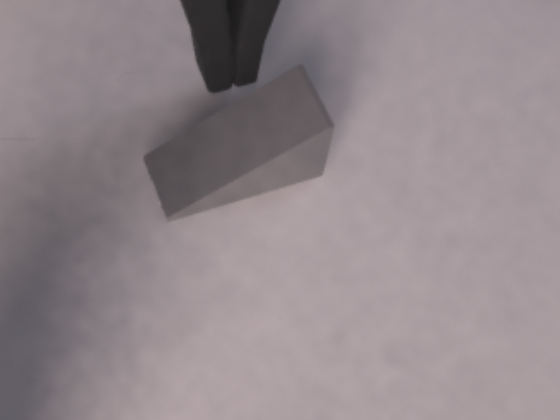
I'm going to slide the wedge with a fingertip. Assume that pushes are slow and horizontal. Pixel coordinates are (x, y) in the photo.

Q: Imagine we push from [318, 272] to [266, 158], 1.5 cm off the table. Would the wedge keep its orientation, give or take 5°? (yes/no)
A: yes

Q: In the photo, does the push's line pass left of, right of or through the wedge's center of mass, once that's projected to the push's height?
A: Through it

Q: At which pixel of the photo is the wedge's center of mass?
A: [255, 145]

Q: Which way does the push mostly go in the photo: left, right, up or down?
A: up
